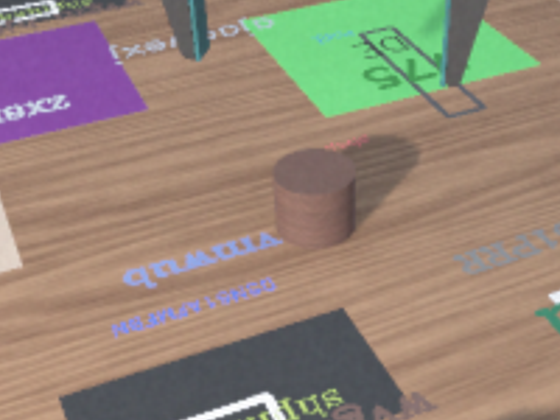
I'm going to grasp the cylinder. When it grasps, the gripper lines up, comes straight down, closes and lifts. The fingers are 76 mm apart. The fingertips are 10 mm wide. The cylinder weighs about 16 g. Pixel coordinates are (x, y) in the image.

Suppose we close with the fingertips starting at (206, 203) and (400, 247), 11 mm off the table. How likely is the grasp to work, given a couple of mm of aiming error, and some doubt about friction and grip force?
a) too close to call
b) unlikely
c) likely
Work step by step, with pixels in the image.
Way in: clear.
The fingers overlap it by 13 mm from their tips.
They meet a corner or a slope.
That's too steep for friction to hold.
Answer: b
